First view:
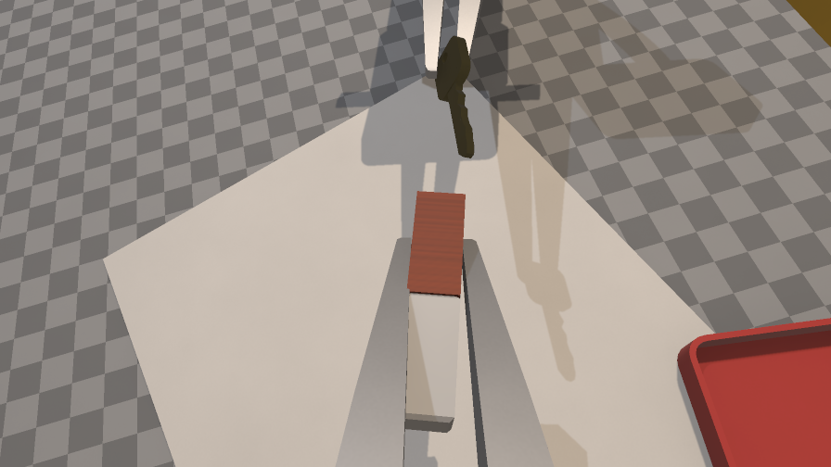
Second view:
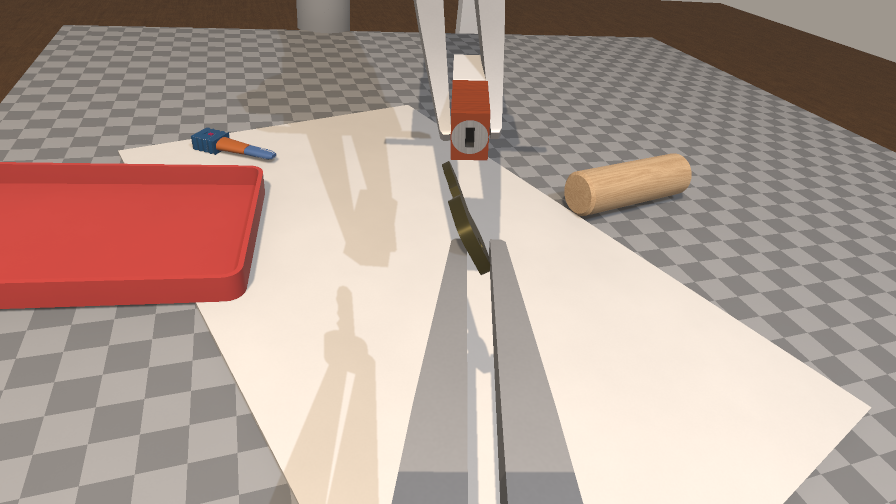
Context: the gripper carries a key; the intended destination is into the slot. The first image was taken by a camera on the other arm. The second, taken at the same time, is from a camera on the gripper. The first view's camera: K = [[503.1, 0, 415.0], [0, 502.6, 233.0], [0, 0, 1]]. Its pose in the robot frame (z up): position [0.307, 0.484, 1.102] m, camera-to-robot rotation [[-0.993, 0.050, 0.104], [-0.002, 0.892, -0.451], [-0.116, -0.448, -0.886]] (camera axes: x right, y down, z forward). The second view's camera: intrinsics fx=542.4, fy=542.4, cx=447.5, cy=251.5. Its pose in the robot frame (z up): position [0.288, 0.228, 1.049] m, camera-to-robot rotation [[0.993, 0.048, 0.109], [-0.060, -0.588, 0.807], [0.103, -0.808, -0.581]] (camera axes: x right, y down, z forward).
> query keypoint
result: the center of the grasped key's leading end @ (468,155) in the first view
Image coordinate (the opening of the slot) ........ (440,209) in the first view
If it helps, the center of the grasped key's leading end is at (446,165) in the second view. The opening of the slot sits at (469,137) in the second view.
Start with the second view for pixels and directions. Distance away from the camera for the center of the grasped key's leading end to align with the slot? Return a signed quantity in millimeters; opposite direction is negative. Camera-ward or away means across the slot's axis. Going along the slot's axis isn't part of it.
0
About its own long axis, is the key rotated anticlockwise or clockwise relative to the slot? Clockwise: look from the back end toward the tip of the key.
Anticlockwise
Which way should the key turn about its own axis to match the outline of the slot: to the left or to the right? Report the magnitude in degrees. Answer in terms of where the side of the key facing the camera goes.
24° right
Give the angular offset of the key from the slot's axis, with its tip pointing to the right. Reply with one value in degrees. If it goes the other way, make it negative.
-11
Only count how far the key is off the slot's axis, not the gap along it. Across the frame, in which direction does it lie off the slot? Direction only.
left
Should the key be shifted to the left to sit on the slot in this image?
No
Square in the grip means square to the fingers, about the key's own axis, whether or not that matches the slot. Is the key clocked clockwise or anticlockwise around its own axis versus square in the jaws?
Anticlockwise
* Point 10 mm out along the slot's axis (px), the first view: (442,182)
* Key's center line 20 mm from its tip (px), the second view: (458,197)
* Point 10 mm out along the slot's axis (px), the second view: (470,150)
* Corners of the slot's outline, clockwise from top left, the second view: (465,127), (474,127), (474,147), (464,147)
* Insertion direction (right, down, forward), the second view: [0.03, -0.62, 0.78]
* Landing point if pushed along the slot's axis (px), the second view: (448,136)
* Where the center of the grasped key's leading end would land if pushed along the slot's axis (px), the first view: (466,210)
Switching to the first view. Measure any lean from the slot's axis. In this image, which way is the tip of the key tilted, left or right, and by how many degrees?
Right, 11 degrees
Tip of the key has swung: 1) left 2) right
2
